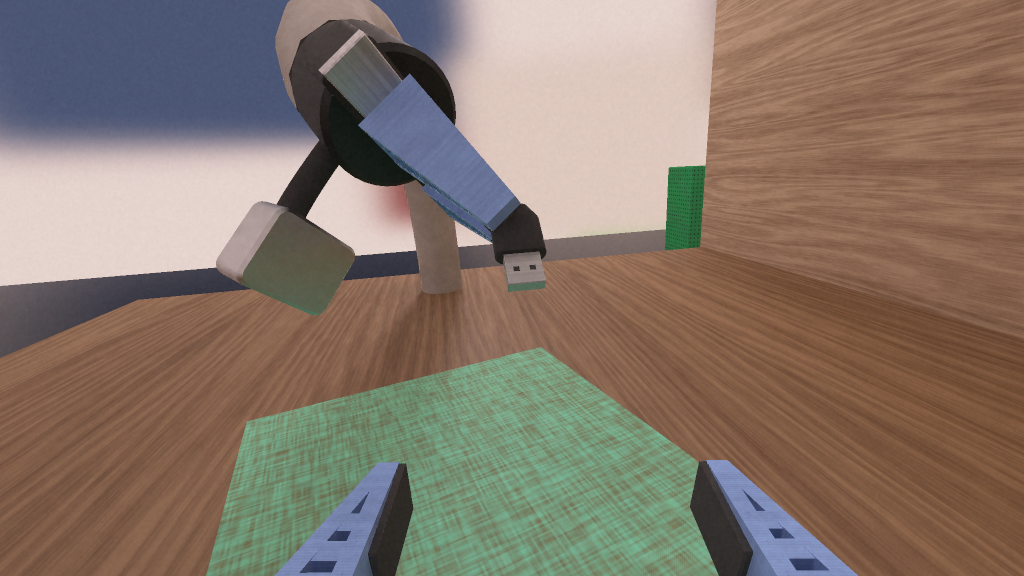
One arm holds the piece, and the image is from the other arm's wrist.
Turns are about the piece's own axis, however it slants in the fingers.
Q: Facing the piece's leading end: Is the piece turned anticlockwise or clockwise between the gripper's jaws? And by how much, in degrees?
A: Clockwise, 29.0 degrees
